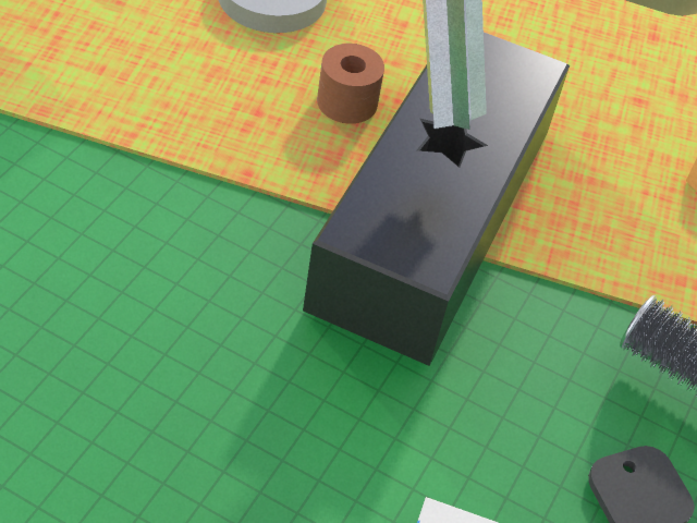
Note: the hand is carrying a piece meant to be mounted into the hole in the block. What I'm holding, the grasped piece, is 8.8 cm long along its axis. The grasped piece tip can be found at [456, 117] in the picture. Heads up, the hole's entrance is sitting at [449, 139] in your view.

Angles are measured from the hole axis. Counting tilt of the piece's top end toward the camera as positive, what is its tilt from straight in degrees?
-13°
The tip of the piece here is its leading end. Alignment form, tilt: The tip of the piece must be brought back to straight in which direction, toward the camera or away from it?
The tip must be brought back 13° away from the camera.
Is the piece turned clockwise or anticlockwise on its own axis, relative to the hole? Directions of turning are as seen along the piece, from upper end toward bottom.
anticlockwise
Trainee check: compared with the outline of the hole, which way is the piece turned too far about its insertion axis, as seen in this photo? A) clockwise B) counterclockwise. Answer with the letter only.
B
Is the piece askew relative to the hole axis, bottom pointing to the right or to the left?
right
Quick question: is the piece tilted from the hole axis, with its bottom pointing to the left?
no
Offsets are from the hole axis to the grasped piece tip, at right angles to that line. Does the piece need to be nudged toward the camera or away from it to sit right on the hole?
Away from it
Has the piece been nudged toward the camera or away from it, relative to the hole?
Toward it
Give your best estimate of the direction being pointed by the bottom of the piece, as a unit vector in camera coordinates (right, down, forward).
[0.09, 0.82, 0.56]
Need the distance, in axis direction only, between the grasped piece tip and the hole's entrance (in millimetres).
20.6 mm
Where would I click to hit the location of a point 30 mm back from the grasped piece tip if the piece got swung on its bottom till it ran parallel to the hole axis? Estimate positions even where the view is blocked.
[475, 40]
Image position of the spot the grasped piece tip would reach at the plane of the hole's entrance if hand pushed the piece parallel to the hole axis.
[444, 164]
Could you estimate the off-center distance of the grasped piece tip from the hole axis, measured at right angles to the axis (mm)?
11.5 mm
